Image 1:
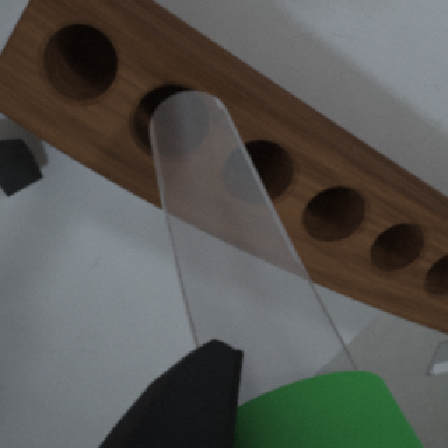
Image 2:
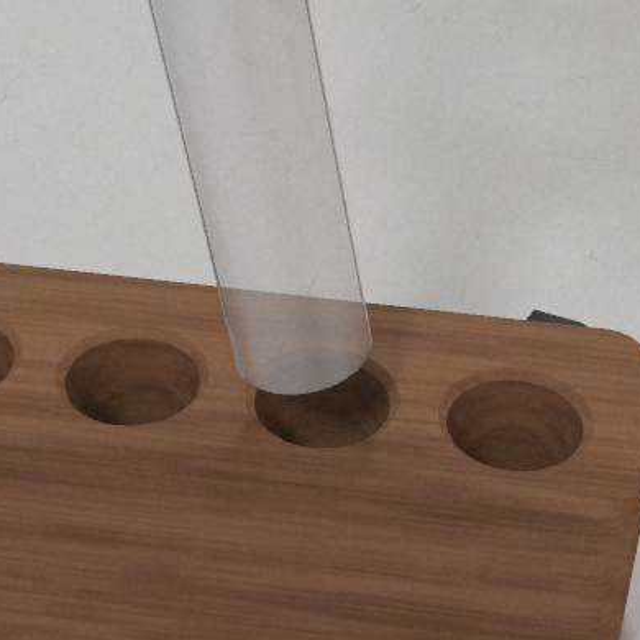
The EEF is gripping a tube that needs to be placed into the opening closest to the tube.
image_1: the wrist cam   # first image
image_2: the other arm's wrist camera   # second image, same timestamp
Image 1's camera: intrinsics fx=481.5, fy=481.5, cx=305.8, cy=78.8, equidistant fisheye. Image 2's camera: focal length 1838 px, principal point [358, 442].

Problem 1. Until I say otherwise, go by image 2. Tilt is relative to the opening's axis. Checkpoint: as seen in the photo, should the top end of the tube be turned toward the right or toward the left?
right

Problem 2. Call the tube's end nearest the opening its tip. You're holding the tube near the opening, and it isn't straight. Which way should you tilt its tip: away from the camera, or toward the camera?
away

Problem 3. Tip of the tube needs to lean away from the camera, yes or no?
Yes

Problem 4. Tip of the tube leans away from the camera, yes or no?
No

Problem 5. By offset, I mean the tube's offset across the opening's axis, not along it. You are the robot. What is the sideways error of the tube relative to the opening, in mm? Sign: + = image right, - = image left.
-2.6 mm

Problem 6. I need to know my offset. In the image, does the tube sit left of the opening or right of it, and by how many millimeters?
Left of it, 2.6 mm

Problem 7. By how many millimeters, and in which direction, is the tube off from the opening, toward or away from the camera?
5.5 mm toward the camera
